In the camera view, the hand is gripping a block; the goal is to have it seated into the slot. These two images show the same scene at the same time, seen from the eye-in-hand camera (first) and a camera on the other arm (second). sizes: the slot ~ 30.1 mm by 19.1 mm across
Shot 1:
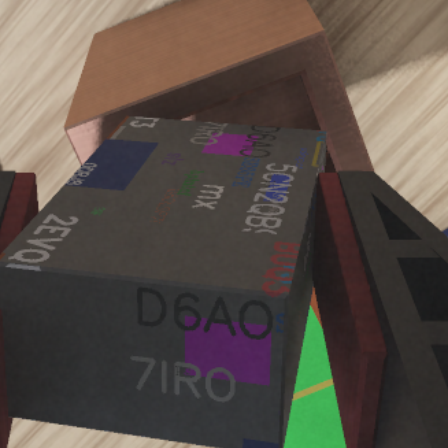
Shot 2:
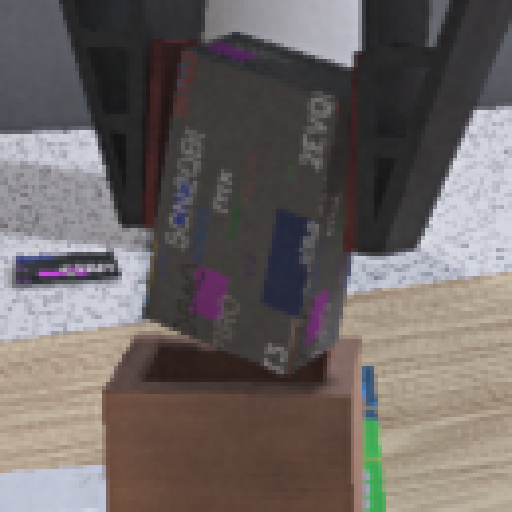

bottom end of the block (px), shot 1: (223, 180)
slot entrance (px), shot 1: (227, 168)
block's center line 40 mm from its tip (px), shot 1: (156, 319)
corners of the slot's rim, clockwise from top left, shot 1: (110, 147), (301, 76), (342, 188), (158, 254)
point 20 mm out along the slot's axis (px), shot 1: (235, 228)
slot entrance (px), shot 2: (237, 361)
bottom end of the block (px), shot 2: (239, 330)
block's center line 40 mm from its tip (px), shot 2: (277, 109)
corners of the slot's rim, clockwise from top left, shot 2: (159, 342), (329, 345), (321, 382), (140, 379)
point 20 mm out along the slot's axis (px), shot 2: (234, 247)
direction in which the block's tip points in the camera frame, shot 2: [-0.16, 0.95, 0.26]
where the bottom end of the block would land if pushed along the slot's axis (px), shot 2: (240, 363)
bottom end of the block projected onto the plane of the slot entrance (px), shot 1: (222, 165)
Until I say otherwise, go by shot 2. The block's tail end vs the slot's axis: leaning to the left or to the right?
right
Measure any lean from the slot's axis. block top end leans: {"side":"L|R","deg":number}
{"side":"R","deg":10.3}
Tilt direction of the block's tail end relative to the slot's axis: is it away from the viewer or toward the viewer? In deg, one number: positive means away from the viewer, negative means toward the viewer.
-8.0
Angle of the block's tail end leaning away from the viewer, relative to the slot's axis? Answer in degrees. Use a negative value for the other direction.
-8.0
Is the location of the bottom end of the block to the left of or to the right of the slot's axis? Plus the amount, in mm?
right, 0.5 mm
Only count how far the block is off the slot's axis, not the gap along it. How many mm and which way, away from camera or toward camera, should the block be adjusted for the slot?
0.9 mm away from the camera.
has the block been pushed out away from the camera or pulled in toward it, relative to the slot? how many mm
pulled in toward the camera, 0.9 mm
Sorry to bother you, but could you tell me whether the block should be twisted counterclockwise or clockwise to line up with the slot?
Counterclockwise
